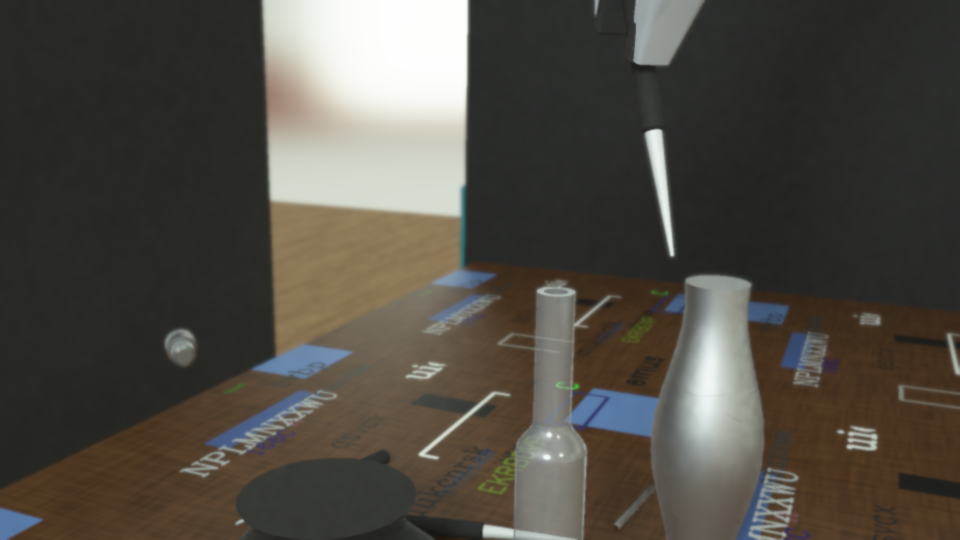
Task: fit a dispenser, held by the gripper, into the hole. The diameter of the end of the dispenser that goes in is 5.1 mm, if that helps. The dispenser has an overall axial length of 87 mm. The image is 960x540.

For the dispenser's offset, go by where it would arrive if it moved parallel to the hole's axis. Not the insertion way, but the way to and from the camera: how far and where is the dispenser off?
15.8 mm too far from the camera
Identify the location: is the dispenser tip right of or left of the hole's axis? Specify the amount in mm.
32.4 mm right
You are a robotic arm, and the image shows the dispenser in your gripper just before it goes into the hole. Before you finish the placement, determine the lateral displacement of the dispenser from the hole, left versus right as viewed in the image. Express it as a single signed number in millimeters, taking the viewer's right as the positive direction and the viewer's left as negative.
+32.4 mm
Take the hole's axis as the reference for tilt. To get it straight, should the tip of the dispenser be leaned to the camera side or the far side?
Lean it 21° to the far side.
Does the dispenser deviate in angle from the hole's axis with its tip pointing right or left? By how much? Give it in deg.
11 deg right
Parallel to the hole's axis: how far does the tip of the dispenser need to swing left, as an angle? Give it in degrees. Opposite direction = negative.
11
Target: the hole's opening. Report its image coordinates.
(556,291)
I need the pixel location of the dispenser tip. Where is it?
(672,256)
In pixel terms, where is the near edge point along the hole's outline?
(555,294)
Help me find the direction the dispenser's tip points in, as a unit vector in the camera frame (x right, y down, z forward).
[0.12, 0.98, -0.16]
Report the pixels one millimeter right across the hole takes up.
3.6
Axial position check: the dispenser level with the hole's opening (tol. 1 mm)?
no
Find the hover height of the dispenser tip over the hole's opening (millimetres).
8.4
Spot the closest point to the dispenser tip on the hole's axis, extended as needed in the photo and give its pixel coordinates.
(557,262)
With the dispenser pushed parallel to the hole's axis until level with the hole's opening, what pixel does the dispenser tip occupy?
(670,284)
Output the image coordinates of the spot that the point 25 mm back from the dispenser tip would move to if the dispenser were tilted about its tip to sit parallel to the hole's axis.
(677,170)
